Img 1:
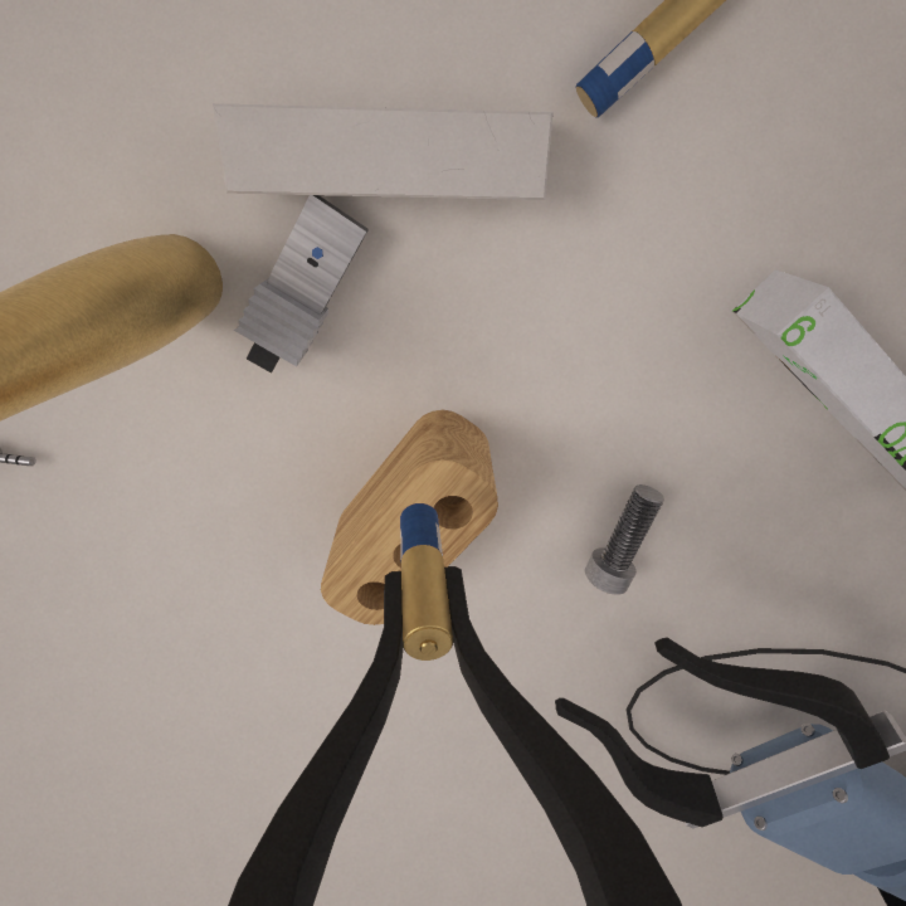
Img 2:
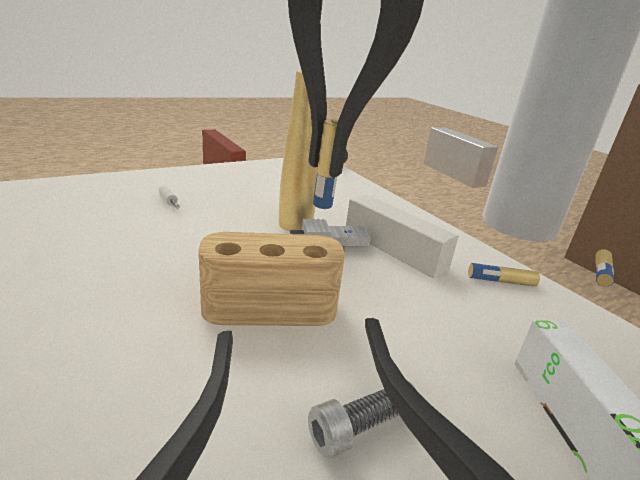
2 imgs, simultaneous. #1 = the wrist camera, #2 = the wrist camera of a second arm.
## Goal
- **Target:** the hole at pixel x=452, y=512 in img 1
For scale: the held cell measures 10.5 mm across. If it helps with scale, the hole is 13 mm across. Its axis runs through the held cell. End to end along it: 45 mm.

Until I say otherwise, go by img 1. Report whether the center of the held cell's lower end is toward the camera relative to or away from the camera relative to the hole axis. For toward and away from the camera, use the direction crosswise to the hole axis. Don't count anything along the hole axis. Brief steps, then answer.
Img 1: tip at (419, 517), hole at (452, 512)
Img 2: tip at (322, 204), hole at (315, 251)
Let g be the gap along the axis, d the offset away from img 1's camera, and s the offset to the right in img 1
s ≈ -9.9 mm
In img 1 it looks 1.1 mm out along the axis: 0.56 g + 0.82 d + 0.04 s = 1.1
In img 2 it looks 24.8 mm out along the axis: 0.87 g - 0.35 d - 0.35 s = 24.8
Solving: g = 19.8 mm, d = -11.7 mm
So: Toward
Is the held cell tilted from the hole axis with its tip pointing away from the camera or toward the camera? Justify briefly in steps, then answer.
If it were straight, the held cell would be seen about 35° from end-on
It's seen about 37° from end-on
Its back end leans 37 - 35 = 2° away from the camera, so its tip points toward the camera
So: Toward
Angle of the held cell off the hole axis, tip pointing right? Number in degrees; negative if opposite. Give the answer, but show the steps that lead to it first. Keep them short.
Tip at (419, 517)
30 mm back along its center line: (424, 596)
If it were straight, that would be at (414, 593)
The difference has a component of 10.7 px right
At about 4.38 px/mm, that's 10.7 / 4.38 = 2.4 mm
Its back end leans asin(2.4 / 30) = 5° that way, so its tip points left
So: -5
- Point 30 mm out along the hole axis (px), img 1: (454, 575)
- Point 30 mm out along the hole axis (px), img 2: (320, 197)
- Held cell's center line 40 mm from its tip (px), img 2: (333, 130)
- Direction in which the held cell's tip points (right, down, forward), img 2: [-0.13, 0.84, 0.53]
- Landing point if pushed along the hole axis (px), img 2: (318, 238)
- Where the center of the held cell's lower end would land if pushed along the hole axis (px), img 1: (421, 480)
